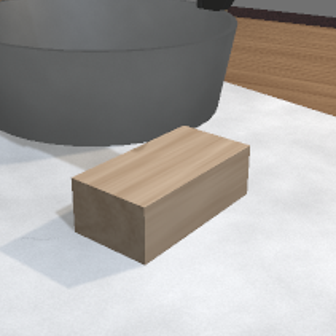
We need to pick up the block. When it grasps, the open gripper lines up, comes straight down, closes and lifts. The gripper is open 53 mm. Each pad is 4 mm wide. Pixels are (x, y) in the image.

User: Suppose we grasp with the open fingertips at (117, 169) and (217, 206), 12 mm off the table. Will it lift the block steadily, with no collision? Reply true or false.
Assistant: true
